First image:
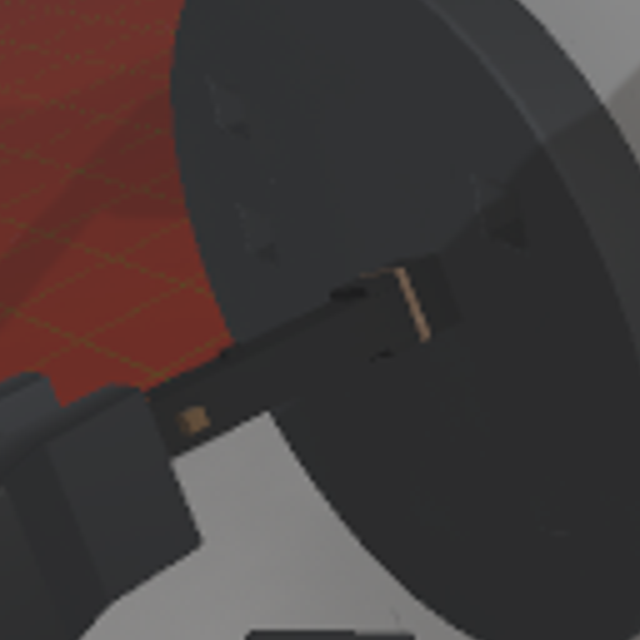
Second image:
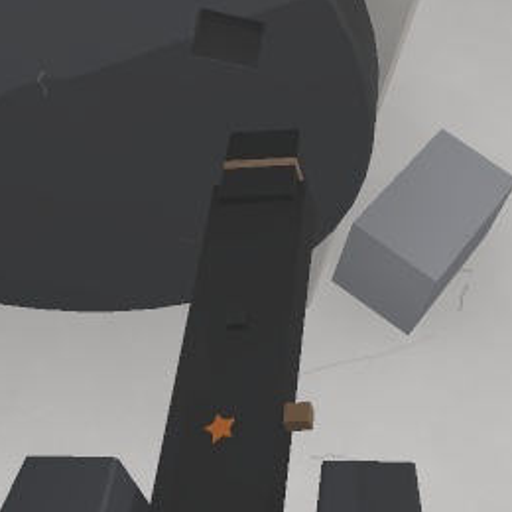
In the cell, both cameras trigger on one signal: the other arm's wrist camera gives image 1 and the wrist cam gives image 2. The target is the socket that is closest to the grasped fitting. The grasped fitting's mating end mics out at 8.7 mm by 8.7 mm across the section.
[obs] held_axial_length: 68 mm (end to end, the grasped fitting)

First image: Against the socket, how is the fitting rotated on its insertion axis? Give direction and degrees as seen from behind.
Anticlockwise 21°
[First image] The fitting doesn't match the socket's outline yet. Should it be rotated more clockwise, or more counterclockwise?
It should be rotated more clockwise.
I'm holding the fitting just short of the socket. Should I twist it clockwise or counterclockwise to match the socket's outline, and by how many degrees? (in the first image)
Clockwise, 21 degrees.
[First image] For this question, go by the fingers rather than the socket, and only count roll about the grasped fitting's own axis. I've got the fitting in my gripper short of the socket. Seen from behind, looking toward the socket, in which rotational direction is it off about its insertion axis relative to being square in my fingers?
Counter-clockwise
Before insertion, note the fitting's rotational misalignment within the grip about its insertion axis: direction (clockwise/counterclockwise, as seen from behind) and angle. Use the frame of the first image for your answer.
Counterclockwise, 4°
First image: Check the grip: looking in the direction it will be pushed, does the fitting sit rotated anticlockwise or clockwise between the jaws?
It sits rotated anticlockwise between the jaws.
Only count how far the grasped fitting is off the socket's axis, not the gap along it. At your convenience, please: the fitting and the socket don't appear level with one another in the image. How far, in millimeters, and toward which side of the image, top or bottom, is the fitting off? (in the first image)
Toward the bottom, 5 mm
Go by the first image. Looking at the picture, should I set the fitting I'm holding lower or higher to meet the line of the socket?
higher
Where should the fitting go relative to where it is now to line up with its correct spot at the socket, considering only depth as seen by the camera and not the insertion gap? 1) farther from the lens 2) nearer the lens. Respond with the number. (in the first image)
1
